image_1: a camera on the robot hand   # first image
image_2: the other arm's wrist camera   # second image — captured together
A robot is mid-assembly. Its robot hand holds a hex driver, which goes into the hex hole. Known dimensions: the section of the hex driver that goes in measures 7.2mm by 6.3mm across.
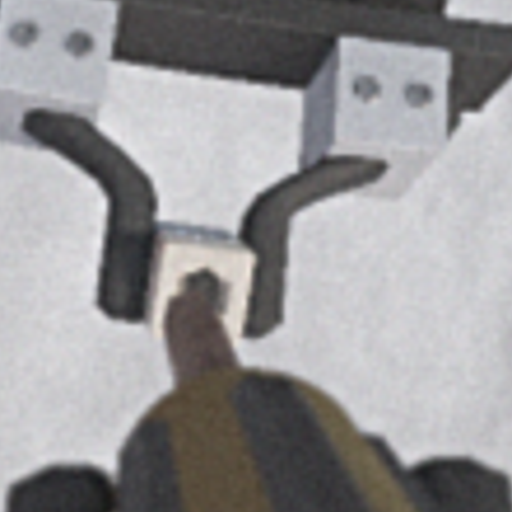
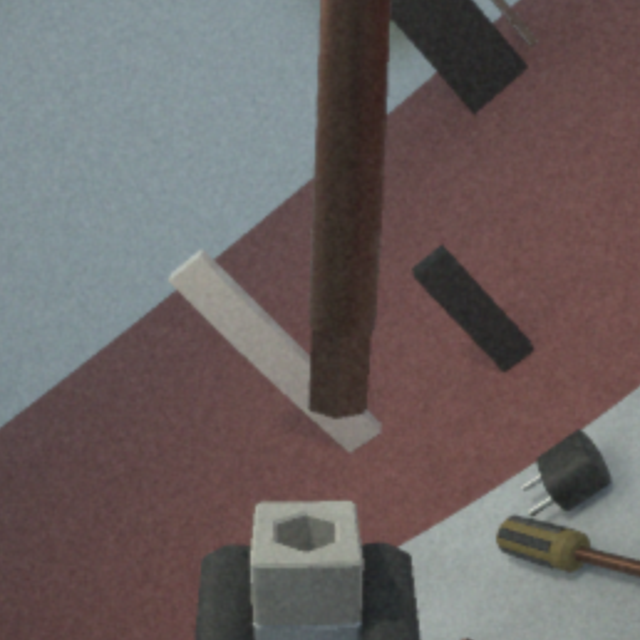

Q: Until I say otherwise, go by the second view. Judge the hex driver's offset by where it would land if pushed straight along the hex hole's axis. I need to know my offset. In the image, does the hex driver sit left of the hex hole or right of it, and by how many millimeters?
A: Right of it, 3.6 mm

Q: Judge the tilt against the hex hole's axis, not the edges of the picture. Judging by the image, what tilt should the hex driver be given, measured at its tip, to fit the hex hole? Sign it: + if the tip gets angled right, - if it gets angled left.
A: 3°

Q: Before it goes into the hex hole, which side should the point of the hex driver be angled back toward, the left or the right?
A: It should be angled back toward the right.

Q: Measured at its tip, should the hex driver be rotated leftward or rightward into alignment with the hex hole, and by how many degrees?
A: Rightward, 3°
